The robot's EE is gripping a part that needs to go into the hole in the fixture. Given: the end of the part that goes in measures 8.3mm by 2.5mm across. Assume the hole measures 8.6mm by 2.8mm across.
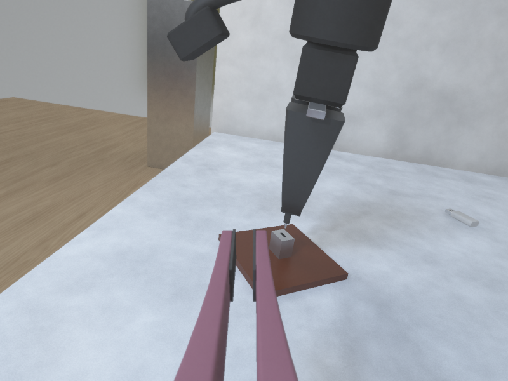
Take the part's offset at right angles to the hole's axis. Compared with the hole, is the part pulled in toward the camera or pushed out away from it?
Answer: Pushed out
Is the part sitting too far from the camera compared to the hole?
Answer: Yes
